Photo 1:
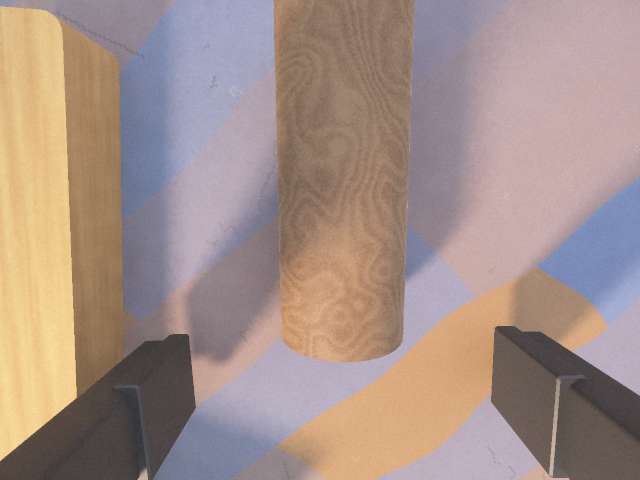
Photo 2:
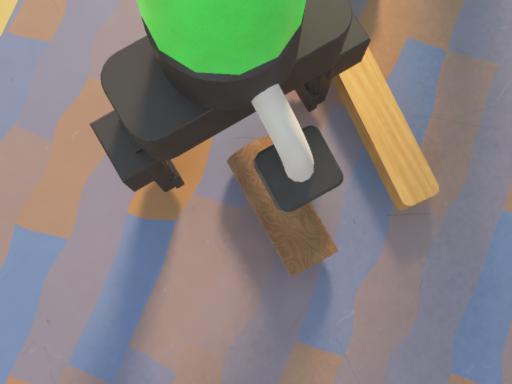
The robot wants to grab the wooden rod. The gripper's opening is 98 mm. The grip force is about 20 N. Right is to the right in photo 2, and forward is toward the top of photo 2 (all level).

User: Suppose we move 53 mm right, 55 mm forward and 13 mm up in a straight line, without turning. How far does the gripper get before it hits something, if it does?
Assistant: About 15 mm
